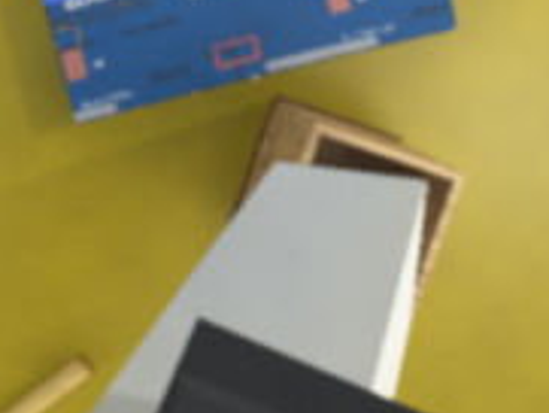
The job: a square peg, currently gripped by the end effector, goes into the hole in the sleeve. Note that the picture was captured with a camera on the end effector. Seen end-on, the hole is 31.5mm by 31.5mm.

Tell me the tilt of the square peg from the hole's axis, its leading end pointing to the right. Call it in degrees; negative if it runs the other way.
18
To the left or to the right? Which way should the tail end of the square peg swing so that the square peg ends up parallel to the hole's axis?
Right
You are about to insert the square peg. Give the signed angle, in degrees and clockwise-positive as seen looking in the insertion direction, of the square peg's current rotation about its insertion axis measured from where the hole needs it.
-15°
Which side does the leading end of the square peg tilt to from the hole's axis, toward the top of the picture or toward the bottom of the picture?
Up
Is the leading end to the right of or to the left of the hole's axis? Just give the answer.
Left
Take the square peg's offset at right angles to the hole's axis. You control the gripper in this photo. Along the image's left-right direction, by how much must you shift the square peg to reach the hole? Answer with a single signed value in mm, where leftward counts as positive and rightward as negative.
-10.2 mm
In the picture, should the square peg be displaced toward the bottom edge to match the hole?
Yes
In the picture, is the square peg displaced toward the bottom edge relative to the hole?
No
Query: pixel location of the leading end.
(343, 243)
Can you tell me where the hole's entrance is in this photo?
(364, 225)
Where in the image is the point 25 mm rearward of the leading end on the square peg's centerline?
(323, 289)
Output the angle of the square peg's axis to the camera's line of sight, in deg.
20
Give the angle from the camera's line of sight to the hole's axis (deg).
15
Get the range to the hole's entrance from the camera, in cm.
25.7 cm
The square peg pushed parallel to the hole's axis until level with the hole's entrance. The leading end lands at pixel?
(317, 213)
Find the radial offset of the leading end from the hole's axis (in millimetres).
10.6
